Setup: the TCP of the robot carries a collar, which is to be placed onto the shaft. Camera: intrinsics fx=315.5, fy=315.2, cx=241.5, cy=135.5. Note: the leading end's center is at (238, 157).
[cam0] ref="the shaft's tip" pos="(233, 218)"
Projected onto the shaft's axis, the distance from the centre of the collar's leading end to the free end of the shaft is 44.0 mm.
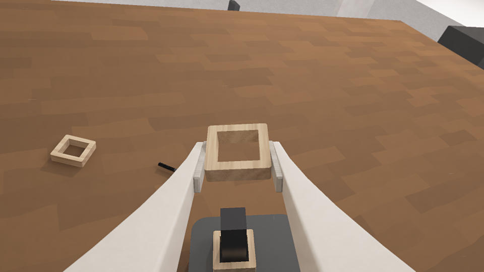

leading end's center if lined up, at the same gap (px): (231, 147)
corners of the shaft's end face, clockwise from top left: (220, 208), (245, 207), (246, 229), (220, 230)
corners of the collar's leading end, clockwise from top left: (210, 137), (266, 135), (271, 179), (206, 182)

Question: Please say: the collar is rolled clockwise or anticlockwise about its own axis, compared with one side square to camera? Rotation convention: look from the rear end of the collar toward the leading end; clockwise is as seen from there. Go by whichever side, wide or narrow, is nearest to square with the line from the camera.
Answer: clockwise
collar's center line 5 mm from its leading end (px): (237, 147)
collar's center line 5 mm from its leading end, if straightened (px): (238, 147)
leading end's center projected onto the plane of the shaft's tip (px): (238, 227)

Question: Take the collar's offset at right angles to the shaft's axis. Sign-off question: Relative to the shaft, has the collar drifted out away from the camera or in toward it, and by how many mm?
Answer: In toward the camera, 5 mm
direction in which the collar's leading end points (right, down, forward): [0.05, 0.73, 0.68]
